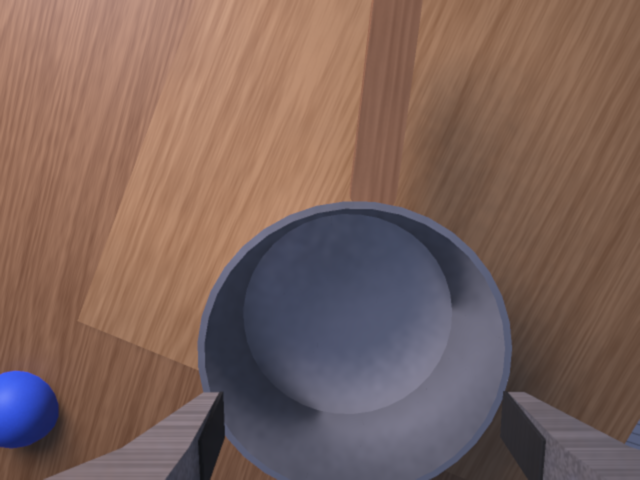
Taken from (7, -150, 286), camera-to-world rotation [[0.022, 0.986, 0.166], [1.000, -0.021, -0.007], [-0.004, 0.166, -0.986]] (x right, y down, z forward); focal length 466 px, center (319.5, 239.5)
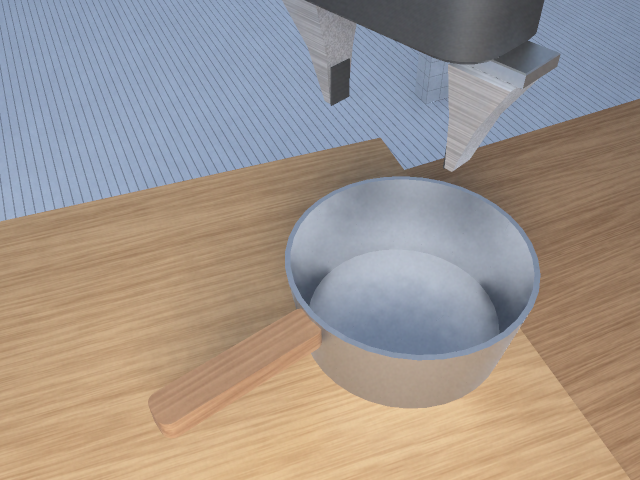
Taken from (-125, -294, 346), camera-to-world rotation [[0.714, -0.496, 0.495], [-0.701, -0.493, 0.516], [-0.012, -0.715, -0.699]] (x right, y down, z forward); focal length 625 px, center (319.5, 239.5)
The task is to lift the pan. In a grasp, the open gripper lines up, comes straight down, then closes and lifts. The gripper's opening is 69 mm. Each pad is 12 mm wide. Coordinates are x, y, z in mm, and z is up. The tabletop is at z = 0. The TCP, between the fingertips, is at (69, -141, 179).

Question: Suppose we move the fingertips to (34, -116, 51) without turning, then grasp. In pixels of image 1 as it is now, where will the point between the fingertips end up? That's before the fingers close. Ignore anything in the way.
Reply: (389, 213)

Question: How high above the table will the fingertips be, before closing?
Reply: 51 mm

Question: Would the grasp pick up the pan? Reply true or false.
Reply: false

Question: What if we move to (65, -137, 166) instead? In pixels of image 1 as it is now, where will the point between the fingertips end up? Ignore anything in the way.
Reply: (374, 375)
